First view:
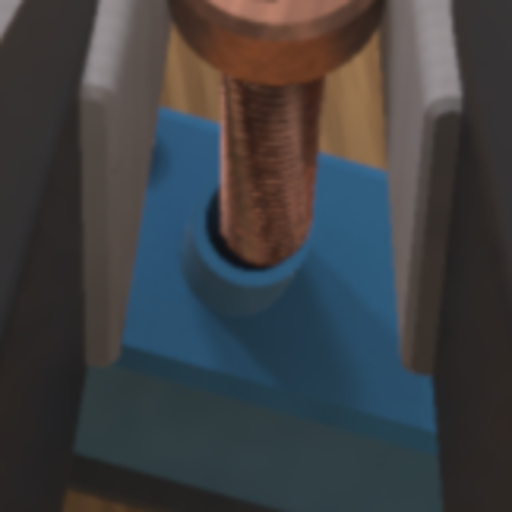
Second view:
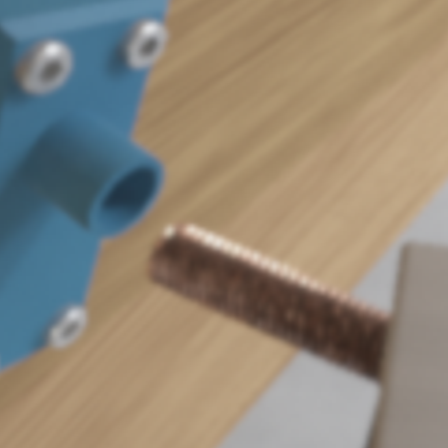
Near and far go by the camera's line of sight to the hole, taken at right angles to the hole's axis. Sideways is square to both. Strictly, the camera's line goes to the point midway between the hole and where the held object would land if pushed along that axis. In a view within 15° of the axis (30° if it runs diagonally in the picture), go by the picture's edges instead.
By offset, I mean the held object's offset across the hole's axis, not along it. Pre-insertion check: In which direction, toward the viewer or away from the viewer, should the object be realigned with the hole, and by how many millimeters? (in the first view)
Away from the viewer, 3 mm
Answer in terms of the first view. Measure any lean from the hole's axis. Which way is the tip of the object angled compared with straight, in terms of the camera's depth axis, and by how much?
Toward the camera, 4°
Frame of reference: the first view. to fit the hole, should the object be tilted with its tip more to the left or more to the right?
left
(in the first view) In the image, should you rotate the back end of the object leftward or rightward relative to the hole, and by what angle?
Rightward, 10°
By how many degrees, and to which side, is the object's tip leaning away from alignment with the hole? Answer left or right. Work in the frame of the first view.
10 degrees, right
